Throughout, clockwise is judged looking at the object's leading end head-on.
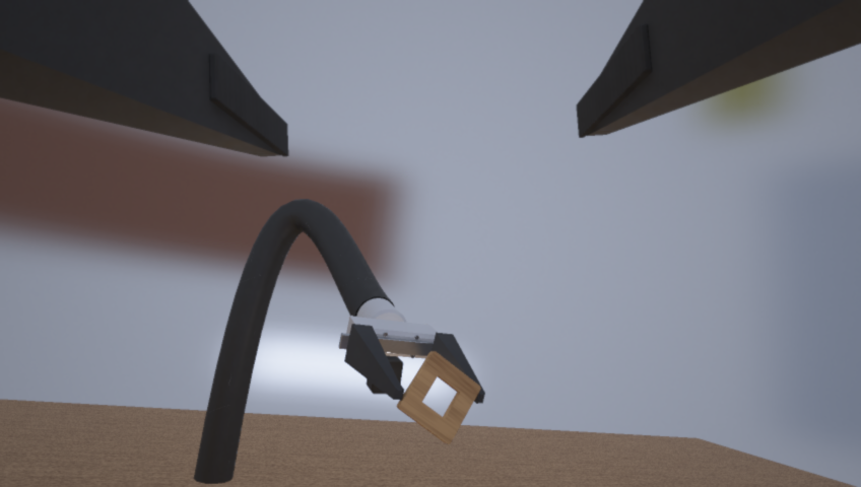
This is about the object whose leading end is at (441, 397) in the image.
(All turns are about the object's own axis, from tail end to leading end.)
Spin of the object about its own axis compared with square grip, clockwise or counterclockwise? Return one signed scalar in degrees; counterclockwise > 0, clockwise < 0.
-30.5
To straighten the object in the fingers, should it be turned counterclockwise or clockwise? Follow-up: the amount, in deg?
Counterclockwise, 30.5°
